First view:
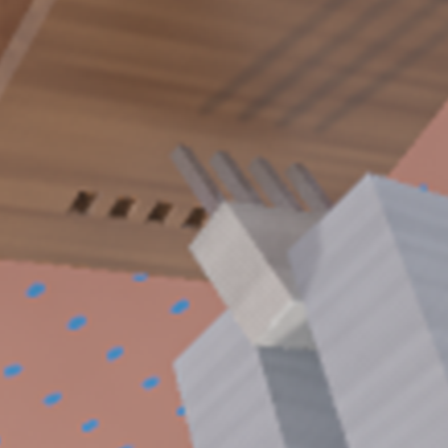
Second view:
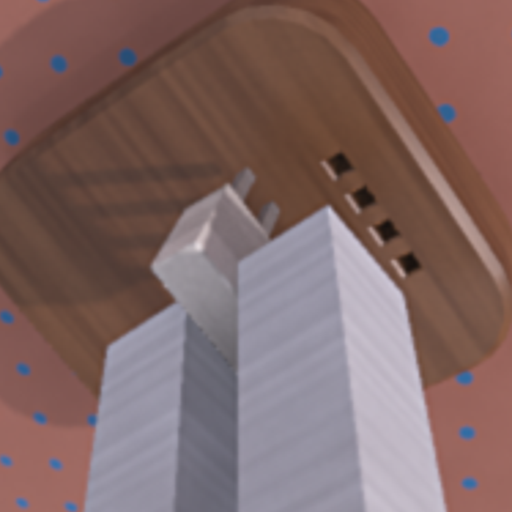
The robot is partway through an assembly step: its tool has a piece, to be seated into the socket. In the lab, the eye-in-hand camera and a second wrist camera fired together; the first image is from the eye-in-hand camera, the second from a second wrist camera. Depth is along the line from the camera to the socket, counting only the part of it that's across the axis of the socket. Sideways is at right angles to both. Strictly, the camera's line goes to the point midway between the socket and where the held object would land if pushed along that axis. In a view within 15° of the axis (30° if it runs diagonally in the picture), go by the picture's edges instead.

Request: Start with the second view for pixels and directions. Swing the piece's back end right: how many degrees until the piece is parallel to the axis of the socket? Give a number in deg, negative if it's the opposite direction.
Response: -1

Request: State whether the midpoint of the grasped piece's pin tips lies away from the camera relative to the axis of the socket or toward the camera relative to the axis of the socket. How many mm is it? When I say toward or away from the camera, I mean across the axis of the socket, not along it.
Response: Away, 4.6 mm

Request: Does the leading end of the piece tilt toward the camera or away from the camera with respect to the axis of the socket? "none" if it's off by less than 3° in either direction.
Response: none

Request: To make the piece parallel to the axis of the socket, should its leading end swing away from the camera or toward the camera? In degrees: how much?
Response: Toward, 2°

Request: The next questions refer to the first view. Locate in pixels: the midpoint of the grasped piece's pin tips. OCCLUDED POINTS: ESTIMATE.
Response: (237,160)

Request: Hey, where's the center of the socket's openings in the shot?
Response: (142,211)

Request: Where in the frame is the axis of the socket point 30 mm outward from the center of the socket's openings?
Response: (285,417)

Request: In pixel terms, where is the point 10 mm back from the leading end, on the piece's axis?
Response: (284,225)

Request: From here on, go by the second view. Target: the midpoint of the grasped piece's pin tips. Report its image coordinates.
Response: (283,224)

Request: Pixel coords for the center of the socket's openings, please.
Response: (373,215)

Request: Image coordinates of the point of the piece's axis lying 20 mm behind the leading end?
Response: (246,312)

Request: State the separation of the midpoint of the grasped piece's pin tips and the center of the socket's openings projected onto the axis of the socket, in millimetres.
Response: 2.1 mm

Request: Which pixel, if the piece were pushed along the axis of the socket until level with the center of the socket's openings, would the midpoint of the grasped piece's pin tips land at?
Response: (287,216)

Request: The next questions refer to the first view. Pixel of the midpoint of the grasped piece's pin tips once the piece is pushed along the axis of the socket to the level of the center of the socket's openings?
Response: (227,147)
